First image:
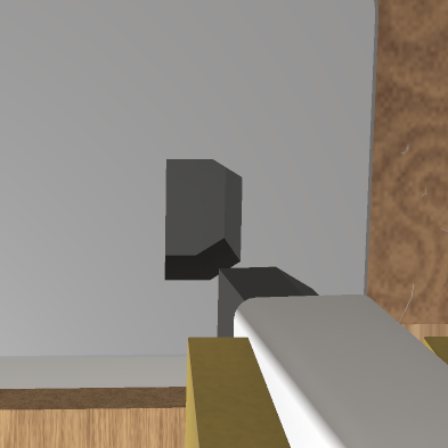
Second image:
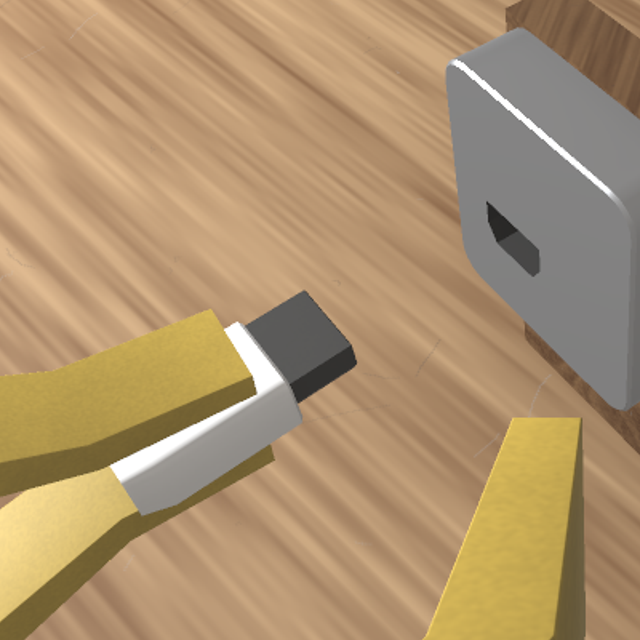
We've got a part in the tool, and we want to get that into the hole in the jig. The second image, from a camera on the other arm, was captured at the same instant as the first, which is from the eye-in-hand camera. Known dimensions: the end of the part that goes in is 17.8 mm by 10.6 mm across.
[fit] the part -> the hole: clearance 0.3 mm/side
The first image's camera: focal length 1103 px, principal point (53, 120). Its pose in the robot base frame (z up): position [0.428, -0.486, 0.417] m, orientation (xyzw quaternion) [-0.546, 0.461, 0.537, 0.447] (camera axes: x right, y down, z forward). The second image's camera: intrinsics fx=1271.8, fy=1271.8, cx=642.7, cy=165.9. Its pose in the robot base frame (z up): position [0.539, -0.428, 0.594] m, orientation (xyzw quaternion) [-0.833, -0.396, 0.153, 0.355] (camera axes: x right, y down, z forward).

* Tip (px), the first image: (263, 343)
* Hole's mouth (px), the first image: (203, 220)
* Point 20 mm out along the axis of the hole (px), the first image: (227, 257)
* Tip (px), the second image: (333, 332)
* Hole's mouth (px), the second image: (513, 242)
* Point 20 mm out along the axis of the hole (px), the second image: (435, 288)
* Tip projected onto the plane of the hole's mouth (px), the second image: (503, 233)
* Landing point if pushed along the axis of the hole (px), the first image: (203, 243)
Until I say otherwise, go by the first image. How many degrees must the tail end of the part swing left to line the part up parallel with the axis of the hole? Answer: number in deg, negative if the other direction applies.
+4
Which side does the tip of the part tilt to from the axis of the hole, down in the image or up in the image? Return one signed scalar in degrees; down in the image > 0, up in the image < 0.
-1
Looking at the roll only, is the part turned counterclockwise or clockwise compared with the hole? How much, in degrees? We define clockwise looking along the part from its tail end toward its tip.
0°
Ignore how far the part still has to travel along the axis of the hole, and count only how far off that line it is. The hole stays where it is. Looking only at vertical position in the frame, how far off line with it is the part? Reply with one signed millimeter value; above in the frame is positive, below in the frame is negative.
-4 mm
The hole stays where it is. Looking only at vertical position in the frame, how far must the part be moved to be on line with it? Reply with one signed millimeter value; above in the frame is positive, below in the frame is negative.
+4 mm
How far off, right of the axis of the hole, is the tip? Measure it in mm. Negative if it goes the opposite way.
0
